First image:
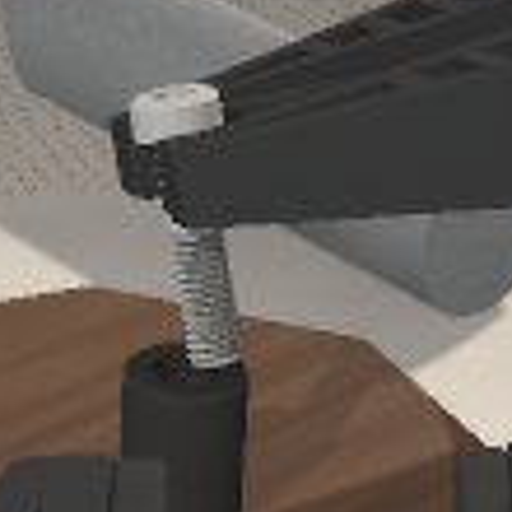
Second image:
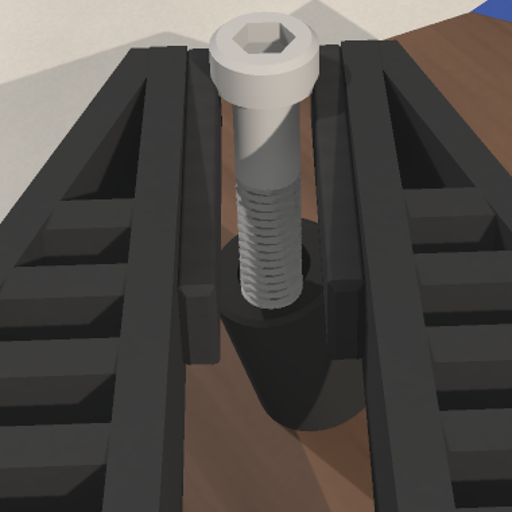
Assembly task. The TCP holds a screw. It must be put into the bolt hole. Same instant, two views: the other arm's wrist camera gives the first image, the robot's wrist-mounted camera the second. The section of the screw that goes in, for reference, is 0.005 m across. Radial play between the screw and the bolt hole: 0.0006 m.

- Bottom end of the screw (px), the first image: (217, 358)
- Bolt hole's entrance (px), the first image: (186, 369)
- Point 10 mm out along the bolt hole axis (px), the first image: (191, 266)
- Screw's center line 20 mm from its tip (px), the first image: (179, 137)
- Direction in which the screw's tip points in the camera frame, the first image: [0.14, 0.93, 0.35]
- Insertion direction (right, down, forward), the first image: [-0.08, 0.86, 0.51]
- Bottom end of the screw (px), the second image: (271, 288)
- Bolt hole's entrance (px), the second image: (273, 267)
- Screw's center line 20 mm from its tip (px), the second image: (265, 81)
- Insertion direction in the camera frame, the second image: [0.25, 0.70, 0.67]
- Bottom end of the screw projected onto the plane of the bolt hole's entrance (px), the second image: (274, 294)
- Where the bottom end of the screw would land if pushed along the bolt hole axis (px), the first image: (216, 366)
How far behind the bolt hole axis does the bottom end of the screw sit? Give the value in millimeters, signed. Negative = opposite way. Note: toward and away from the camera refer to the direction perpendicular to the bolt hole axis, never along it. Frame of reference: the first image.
0.9
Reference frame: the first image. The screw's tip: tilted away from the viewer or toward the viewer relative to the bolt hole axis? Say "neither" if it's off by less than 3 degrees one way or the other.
Toward
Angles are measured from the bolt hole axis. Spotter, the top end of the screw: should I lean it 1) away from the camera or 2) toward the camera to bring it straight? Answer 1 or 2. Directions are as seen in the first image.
2
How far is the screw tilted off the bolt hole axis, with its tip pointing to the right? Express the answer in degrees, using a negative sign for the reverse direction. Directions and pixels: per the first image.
12
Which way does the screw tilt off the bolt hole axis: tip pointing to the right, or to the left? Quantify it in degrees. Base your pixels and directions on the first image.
Right, 12 degrees
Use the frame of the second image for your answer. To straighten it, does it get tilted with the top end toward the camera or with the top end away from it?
Top toward
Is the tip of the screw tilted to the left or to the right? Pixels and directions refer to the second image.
The tip is tilted to the left.
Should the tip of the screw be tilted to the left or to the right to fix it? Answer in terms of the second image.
The tip should be tilted to the right.
